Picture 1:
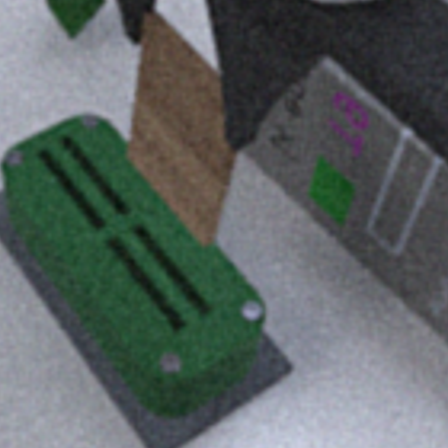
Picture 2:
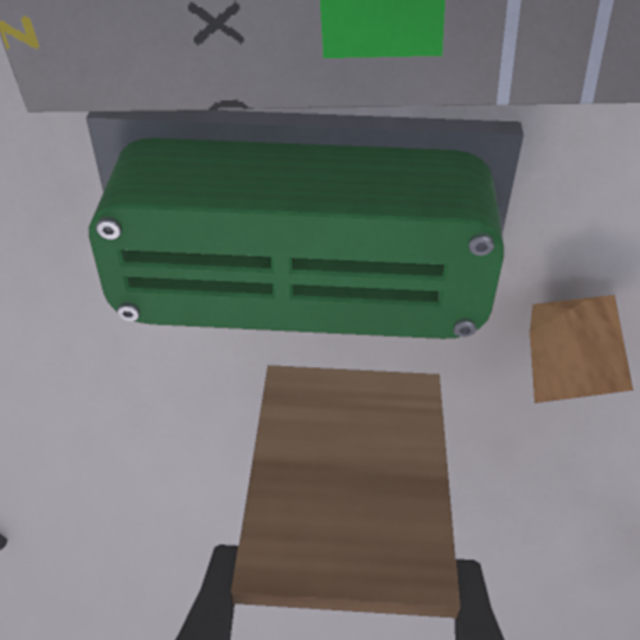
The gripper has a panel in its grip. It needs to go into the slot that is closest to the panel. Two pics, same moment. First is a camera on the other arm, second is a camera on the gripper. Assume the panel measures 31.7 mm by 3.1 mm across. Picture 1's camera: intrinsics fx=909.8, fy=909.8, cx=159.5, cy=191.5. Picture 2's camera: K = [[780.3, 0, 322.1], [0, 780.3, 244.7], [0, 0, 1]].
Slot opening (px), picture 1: [170, 266]
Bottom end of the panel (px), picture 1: [169, 197]
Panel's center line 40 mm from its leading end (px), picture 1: [192, 73]
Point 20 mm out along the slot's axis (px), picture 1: [173, 223]
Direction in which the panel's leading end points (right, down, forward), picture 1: [-0.11, 0.64, 0.76]
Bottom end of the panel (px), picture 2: [352, 374]
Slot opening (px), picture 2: [367, 269]
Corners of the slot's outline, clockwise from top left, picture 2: [291, 259], [444, 266], [442, 278], [291, 271]
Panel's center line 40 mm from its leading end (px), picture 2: [345, 576]
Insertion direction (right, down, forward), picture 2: [0.06, -0.67, 0.74]
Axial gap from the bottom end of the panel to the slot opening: 28.0 mm
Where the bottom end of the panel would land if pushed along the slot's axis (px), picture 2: [356, 269]
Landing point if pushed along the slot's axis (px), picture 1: [165, 261]
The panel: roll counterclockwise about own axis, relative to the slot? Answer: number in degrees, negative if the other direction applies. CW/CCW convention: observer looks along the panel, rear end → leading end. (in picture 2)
0
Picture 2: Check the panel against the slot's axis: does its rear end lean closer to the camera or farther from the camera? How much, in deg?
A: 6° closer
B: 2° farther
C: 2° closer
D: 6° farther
A
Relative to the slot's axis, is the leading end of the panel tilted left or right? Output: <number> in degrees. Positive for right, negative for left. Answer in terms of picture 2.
0
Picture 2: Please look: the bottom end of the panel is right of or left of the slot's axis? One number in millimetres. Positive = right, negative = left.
-2.2
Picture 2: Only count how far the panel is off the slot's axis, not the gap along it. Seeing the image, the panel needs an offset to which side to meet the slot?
The right
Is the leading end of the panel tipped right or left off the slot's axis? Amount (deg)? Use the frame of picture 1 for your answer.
Left, 4°
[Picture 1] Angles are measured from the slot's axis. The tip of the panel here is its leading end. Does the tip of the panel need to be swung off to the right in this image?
Yes.
